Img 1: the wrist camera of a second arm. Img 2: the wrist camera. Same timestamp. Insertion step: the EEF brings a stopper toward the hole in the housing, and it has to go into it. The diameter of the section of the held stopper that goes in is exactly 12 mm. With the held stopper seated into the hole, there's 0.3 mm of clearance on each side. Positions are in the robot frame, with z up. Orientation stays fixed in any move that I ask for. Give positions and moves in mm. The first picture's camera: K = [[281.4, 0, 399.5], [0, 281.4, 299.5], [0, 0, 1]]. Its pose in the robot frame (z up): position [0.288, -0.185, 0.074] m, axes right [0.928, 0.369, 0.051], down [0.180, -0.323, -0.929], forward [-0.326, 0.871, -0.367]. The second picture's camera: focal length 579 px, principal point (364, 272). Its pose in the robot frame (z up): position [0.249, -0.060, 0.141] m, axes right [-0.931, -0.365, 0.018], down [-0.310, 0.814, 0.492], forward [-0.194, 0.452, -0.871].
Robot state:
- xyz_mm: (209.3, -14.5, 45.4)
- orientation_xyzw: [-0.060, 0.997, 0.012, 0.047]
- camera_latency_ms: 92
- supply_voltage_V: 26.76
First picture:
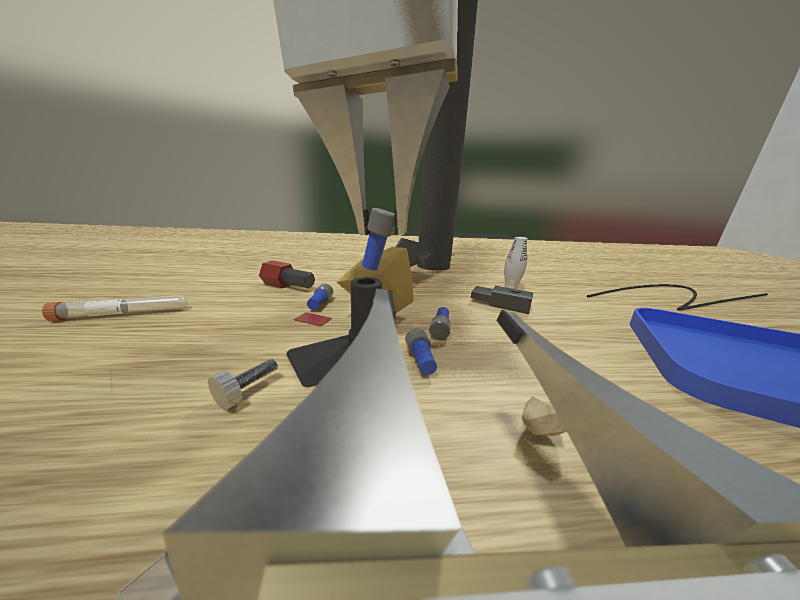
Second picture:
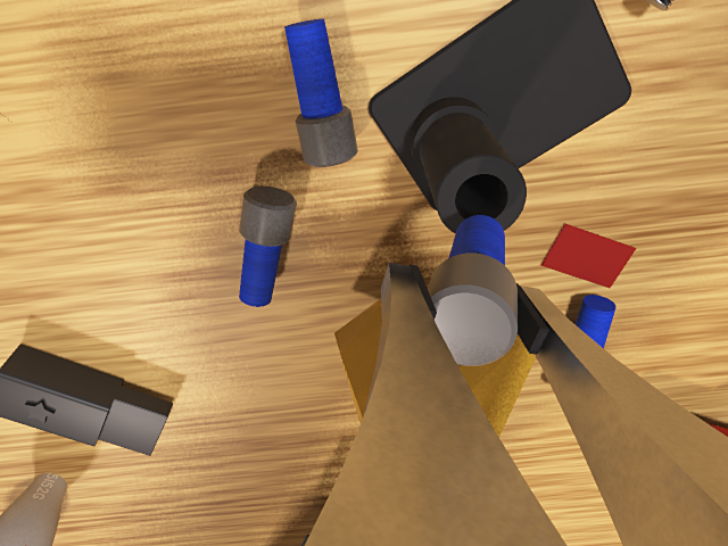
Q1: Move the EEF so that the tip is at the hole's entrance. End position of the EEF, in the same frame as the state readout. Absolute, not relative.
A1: (210.1, -20.6, 36.9)
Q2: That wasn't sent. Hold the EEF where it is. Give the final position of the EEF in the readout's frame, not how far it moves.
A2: (209.3, -14.5, 45.4)
